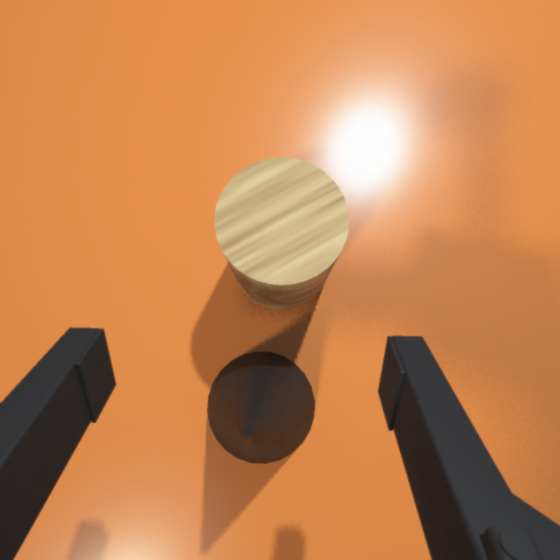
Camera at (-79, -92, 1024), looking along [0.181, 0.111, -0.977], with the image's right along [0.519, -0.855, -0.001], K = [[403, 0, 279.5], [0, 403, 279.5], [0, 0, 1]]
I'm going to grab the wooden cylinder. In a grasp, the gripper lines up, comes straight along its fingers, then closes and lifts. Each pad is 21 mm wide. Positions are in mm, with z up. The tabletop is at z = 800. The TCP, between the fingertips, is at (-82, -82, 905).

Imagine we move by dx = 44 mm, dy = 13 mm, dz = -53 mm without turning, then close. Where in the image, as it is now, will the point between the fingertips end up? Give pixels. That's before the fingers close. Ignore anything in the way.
(284, 261)

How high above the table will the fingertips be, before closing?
52 mm

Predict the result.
It's held firmly, and lifts cleanly.

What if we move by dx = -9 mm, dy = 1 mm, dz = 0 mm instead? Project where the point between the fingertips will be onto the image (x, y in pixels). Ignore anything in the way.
(227, 387)

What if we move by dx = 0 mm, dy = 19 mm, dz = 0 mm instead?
(192, 327)

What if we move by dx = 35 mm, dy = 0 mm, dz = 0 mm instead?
(307, 260)

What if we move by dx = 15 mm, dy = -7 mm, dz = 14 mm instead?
(295, 325)
